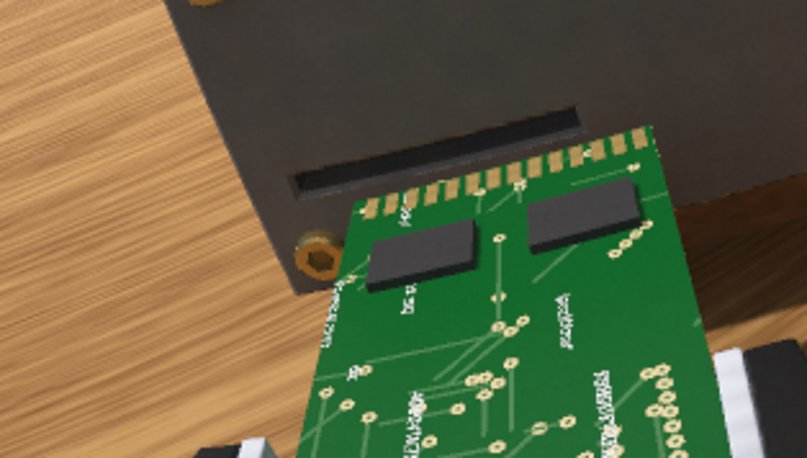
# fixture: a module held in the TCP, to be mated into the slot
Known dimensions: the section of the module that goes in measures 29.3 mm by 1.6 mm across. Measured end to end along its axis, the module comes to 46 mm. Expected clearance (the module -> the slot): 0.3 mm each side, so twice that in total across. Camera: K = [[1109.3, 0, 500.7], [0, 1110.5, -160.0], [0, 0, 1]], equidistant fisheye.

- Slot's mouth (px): (433, 155)
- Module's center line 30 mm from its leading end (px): (501, 376)
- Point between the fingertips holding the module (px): (496, 436)
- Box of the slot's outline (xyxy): [292, 109, 581, 195]
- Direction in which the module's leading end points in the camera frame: [0.00, -0.22, 0.98]
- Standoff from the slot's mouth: 0.59 cm
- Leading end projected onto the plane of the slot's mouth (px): (503, 140)

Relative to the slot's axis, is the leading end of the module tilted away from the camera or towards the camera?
Away

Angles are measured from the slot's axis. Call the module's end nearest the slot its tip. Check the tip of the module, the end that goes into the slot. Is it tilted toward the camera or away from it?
Away from it

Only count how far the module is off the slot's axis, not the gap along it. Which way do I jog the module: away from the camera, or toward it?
away

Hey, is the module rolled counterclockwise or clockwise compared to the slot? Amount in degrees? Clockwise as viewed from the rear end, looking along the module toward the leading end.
Counterclockwise, 0.5°
